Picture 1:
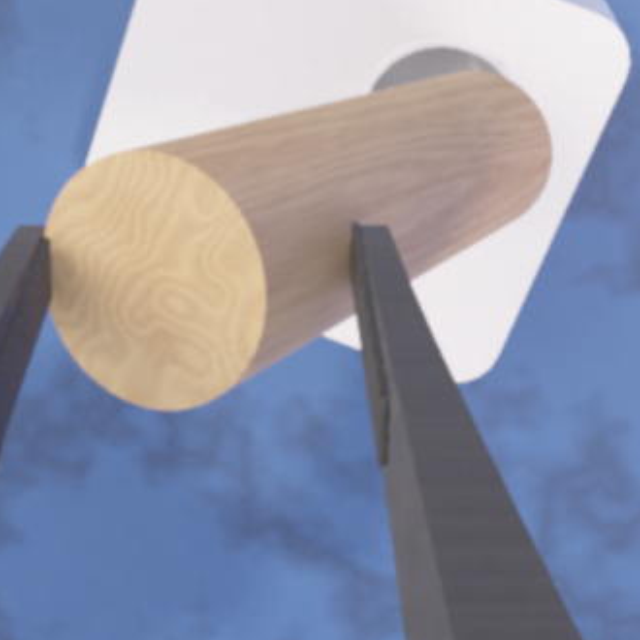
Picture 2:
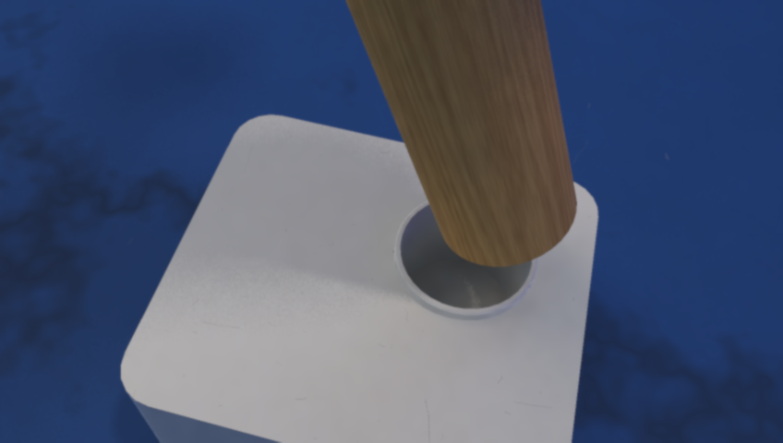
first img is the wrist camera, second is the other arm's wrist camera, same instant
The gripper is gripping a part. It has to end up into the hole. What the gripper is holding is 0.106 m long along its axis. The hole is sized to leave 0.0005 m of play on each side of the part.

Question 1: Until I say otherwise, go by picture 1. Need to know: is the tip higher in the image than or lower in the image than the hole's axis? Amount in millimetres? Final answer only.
Lower, 0.6 mm
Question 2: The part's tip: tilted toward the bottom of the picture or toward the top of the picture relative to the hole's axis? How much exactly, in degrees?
Down, 7 degrees
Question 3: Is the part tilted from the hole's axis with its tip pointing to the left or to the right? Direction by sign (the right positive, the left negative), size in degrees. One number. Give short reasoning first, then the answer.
Tip at [473, 151]
50 mm back along its center line: [359, 197]
If it were straight, that would be at [470, 247]
The difference has a component of 113.6 px to the left
At about 6.97 px/mm, that's 113.6 / 6.97 = 16.3 mm
Its rear end leans asin(16.3 / 50) = 19° that way, so its tip points to the right
Answer: 19
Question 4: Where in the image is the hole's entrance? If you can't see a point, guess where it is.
[440, 123]
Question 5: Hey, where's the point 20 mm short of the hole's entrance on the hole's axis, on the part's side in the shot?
[437, 152]
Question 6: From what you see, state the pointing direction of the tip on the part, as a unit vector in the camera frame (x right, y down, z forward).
[0.47, -0.18, 0.87]
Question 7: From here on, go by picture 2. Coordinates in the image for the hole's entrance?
[466, 250]
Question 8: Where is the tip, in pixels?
[506, 209]
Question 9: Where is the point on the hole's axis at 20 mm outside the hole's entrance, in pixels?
[478, 198]
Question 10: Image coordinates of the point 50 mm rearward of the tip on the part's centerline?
[449, 15]
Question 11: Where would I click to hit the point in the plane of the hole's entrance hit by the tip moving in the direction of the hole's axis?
[494, 250]
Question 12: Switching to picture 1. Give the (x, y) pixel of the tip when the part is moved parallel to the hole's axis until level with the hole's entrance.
[474, 128]
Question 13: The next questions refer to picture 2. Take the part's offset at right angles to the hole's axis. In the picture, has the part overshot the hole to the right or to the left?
It has overshot to the right.
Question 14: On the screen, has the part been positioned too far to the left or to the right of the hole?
It has been positioned too far to the right.
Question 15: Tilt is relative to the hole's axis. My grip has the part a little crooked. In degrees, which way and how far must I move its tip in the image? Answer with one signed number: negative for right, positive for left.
20°
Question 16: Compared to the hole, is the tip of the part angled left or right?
Right.
